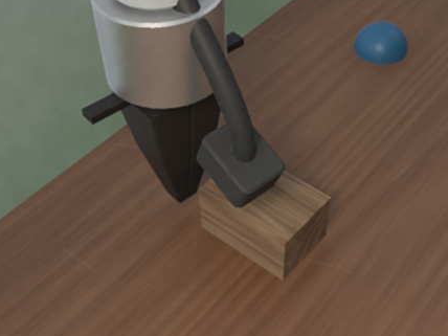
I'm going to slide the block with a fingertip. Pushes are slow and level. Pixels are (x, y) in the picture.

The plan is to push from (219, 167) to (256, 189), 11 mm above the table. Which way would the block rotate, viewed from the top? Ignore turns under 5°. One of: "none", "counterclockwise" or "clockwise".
clockwise
